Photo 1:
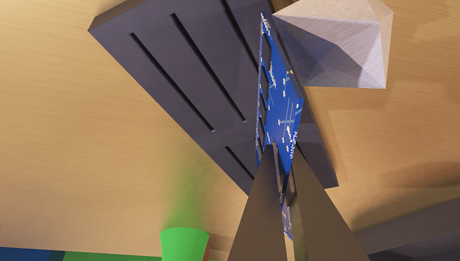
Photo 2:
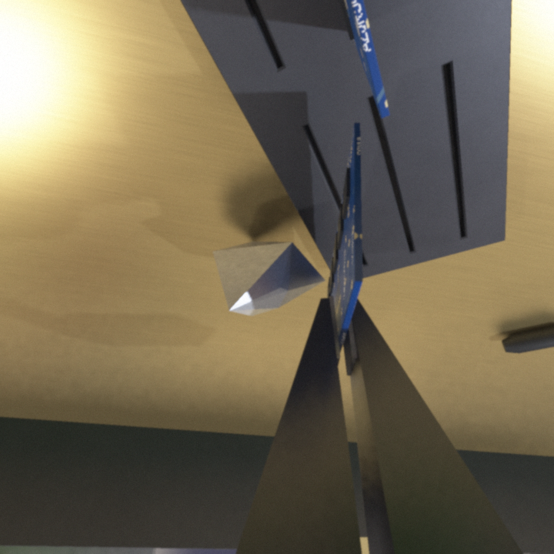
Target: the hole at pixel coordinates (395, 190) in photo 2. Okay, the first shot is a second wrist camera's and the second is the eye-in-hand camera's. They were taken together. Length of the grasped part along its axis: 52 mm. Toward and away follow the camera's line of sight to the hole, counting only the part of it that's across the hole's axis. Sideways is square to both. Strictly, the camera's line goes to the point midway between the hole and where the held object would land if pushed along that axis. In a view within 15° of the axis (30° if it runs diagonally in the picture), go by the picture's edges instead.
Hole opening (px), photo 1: (215, 78)
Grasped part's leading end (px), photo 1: (259, 90)
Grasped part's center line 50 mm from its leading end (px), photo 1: (284, 177)
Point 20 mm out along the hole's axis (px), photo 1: (213, 107)
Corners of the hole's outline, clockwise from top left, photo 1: (172, 18), (176, 16), (245, 119), (242, 120)
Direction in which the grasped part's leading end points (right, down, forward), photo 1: [-0.11, -0.71, 0.70]
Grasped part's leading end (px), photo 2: (341, 216)
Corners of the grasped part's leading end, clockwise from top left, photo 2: (353, 127), (359, 127), (333, 271), (330, 271)
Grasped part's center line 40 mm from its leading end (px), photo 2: (338, 314)
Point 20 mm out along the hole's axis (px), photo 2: (407, 226)
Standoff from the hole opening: 12 mm
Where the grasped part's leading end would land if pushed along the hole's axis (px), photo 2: (338, 196)
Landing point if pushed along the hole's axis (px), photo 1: (258, 73)

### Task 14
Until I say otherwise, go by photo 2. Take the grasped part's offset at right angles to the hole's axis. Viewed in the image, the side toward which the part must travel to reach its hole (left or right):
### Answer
Right

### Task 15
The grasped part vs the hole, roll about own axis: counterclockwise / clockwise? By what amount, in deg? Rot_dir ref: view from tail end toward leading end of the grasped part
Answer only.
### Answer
Clockwise, 24 degrees

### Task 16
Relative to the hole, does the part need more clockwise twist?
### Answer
No.

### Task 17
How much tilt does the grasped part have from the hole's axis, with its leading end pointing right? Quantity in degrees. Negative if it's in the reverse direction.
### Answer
8

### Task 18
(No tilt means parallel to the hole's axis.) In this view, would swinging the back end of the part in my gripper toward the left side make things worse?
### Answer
Yes

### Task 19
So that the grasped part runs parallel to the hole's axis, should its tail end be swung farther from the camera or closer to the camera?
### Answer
Closer

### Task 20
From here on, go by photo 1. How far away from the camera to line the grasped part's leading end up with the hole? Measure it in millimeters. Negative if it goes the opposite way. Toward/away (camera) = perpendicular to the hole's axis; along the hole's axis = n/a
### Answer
2
